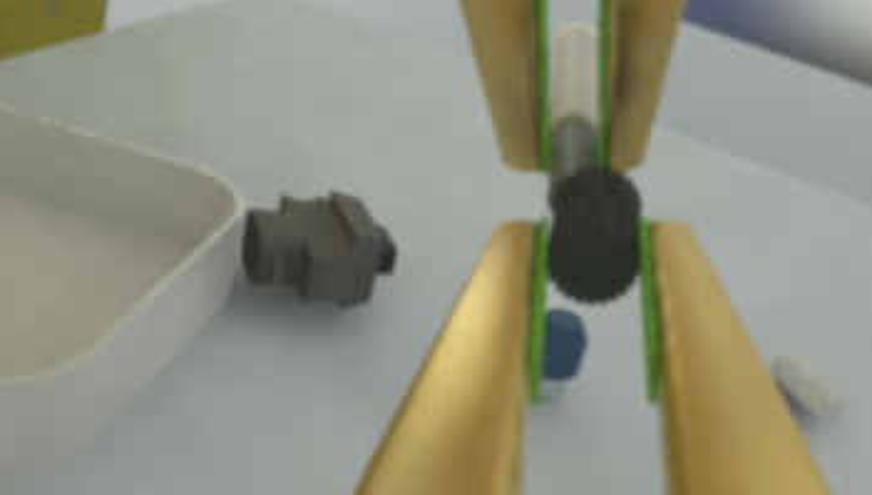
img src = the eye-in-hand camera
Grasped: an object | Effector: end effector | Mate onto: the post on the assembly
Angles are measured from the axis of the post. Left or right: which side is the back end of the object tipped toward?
Left
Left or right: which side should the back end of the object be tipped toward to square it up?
Right
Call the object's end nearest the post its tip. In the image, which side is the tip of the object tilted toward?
Right
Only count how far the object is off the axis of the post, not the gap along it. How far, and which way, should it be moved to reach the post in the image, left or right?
5 mm left
